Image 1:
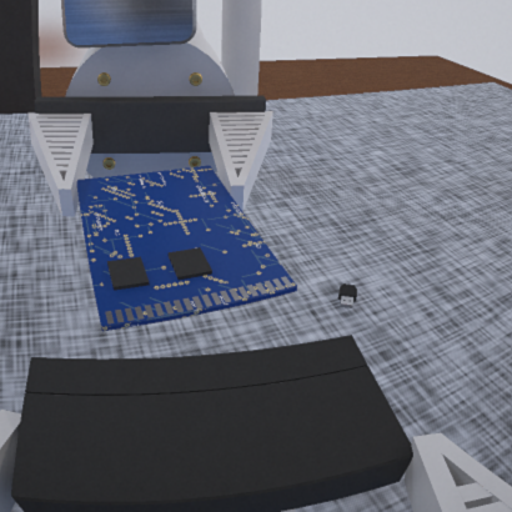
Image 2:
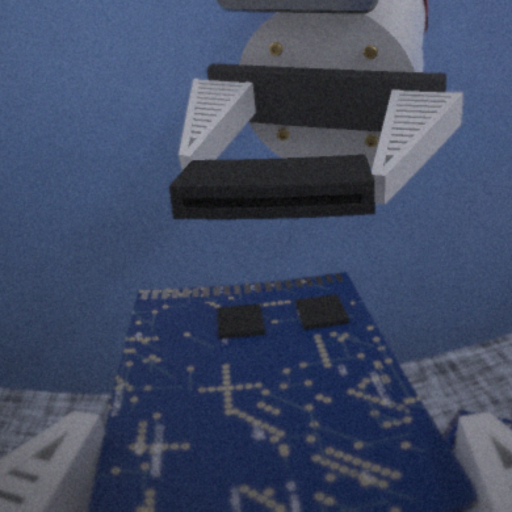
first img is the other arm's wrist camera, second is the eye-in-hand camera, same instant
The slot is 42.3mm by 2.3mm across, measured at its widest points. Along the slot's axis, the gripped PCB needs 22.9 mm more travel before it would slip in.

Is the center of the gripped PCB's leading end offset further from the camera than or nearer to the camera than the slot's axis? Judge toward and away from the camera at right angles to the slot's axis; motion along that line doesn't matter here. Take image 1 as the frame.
further
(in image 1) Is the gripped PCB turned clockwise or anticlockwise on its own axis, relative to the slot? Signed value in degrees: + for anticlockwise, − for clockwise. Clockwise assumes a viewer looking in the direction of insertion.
0
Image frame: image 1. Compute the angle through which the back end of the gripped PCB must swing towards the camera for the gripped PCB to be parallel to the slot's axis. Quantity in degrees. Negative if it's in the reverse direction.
-1
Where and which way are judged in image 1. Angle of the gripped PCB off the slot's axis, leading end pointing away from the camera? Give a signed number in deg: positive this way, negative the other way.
1
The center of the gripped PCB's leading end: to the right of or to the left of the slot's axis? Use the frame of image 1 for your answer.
right
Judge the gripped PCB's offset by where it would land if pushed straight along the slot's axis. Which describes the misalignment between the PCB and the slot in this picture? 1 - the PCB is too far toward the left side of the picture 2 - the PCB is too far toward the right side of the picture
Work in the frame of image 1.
2
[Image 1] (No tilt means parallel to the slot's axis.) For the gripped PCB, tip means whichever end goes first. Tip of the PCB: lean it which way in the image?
Left
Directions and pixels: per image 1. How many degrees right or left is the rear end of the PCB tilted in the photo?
11° left.
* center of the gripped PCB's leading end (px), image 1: [204, 311]
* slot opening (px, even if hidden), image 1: [195, 370]
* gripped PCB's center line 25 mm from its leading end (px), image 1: [172, 242]
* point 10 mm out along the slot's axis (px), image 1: [188, 326]
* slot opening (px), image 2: [270, 202]
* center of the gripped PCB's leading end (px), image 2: [243, 286]
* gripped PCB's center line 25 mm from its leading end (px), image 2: [253, 362]
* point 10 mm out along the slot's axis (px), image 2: [266, 219]
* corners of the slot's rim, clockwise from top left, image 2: [182, 198], [361, 194], [362, 203], [183, 208]
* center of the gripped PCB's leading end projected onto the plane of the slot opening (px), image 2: [256, 239]
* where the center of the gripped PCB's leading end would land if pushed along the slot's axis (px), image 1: [222, 401]
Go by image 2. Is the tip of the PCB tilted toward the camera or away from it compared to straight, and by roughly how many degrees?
Away from the camera, 4°
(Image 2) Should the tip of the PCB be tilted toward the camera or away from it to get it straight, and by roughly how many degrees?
Toward the camera, 4°
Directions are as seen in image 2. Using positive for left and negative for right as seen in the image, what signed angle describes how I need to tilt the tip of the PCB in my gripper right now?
-10°
